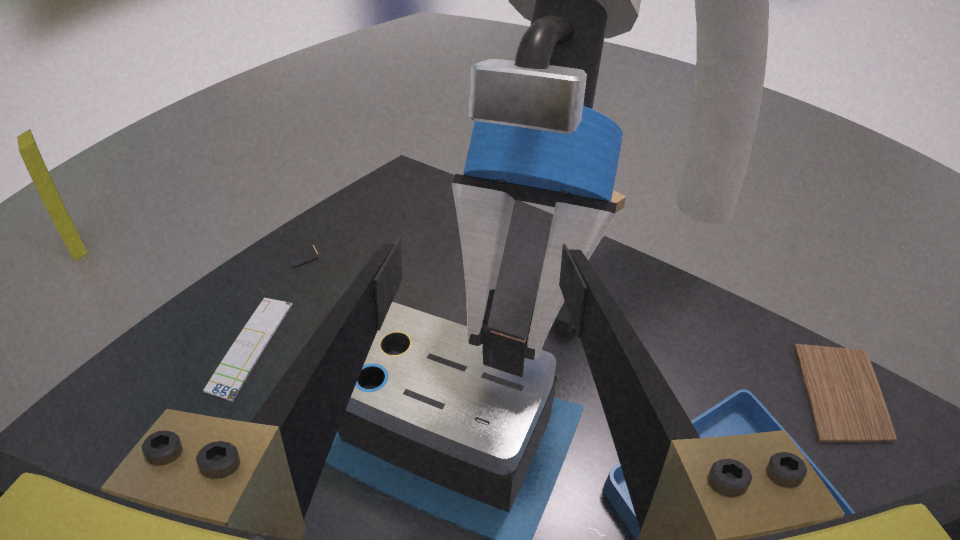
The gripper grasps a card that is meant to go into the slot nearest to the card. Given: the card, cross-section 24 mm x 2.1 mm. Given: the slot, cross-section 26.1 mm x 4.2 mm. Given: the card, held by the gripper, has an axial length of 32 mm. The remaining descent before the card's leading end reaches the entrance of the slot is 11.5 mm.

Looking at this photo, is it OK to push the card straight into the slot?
Yes. It's lined up and straight, so push it straight in.
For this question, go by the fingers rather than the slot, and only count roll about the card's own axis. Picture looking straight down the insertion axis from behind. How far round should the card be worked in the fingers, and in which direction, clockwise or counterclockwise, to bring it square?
6° counterclockwise
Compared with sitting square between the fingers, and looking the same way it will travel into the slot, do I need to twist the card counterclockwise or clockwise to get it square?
counterclockwise
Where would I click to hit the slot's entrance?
(502, 381)
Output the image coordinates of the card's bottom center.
(502, 369)
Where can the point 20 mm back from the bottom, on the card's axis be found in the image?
(503, 347)
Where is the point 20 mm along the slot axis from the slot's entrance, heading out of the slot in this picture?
(503, 361)
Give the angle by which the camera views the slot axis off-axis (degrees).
35
